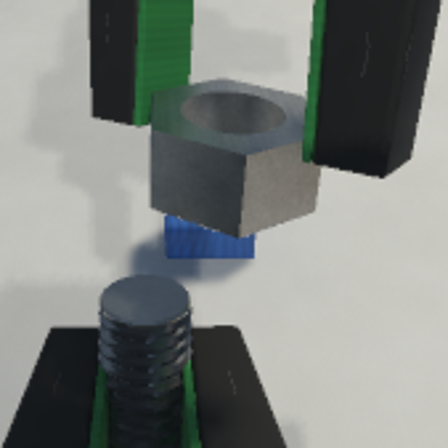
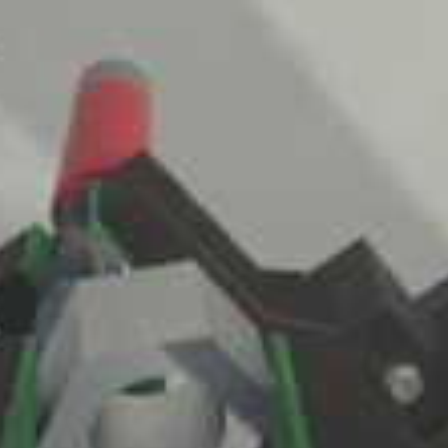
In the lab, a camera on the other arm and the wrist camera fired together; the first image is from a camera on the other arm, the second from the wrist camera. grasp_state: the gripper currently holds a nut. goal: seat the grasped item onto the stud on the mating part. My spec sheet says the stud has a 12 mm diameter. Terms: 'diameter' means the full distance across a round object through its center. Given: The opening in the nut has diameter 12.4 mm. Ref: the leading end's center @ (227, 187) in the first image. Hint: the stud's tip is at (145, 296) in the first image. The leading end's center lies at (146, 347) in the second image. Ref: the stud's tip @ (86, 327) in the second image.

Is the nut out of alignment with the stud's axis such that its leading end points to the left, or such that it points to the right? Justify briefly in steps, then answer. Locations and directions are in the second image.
Leading end at (146, 347)
10 mm back along its center line: (158, 429)
If it were straight, that would be at (145, 419)
The difference has a component of 14.2 px to the right
At about 11.24 px/mm, that's 14.2 / 11.24 = 1.3 mm
Its rear end leans asin(1.3 / 10) = 7° that way, so its leading end points to the left
So: Left

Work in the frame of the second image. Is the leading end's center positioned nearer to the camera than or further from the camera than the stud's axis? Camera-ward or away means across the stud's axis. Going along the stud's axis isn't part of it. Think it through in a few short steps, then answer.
The second image: leading end at (146, 347), stud at (86, 327)
The first image: leading end at (227, 187), stud at (145, 296)
Let g be the gap along the axis, d the offset away from the second image's camera, and s the offset to the right in the second image
s ≈ 6.5 mm
In the second image it looks 1.3 mm out along the axis: 0.58 g + 0.82 d - 0.04 s = 1.3
In the first image it looks 12.7 mm out along the axis: 0.86 g - 0.38 d - 0.33 s = 12.7
Solving: g = 13.8 mm, d = -7.9 mm
So: Nearer

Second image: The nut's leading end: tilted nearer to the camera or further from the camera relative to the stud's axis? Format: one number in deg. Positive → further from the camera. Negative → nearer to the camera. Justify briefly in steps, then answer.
Leading end at (146, 347)
10 mm back along its center line: (158, 429)
If it were straight, that would be at (145, 419)
The difference has a component of 10.5 px further from the camera
At about 9.67 px/mm, that's 10.5 / 9.67 = 1.1 mm
Its rear end leans asin(1.1 / 10) = 6° that way, so its leading end points nearer to the camera
So: -6

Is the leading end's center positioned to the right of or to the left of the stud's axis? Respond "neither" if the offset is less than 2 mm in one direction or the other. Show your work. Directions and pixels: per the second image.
Leading end at (146, 347), stud at (86, 327)
Gap along the axis ≈ 13.7 mm
Pushed straight on, it lands at (148, 269)
Its miss has a component of 57.6 px to the right
Scale that way ≈ 8.81 px/mm
Offset = 57.6 / 8.81 = 6.5 mm
So: Right

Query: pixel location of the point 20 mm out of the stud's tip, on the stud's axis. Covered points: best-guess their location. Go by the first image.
(146, 141)

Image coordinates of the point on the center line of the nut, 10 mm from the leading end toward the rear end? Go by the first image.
(233, 112)

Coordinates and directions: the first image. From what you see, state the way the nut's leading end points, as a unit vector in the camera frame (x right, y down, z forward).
[-0.03, 0.94, 0.34]

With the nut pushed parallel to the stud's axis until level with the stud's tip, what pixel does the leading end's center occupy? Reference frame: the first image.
(224, 289)

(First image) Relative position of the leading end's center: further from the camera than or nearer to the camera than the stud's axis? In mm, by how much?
Further, 2.3 mm
